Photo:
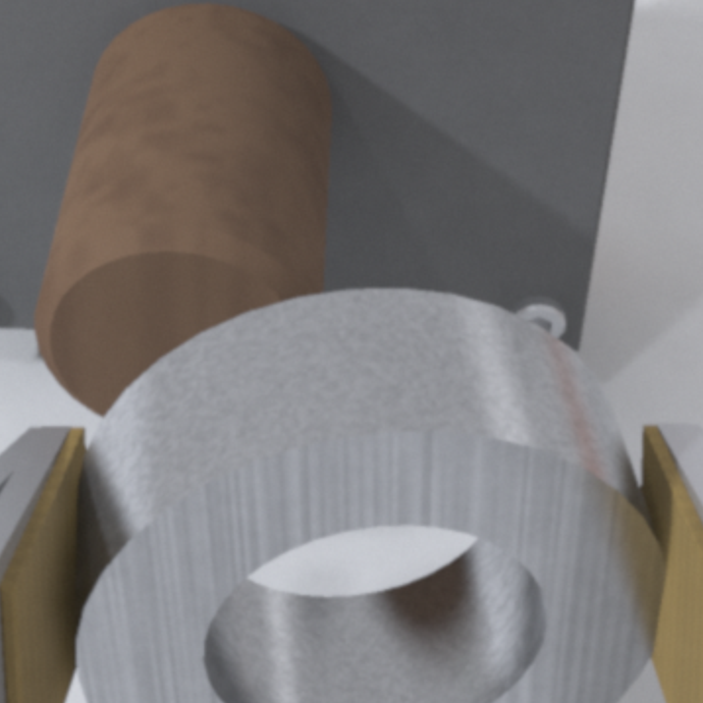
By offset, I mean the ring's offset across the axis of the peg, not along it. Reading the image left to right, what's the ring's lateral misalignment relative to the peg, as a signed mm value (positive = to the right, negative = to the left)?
+15.6 mm

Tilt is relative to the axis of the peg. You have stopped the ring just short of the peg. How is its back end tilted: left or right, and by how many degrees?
Right, 8°

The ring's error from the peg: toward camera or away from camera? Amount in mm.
Away from camera, 1.7 mm.
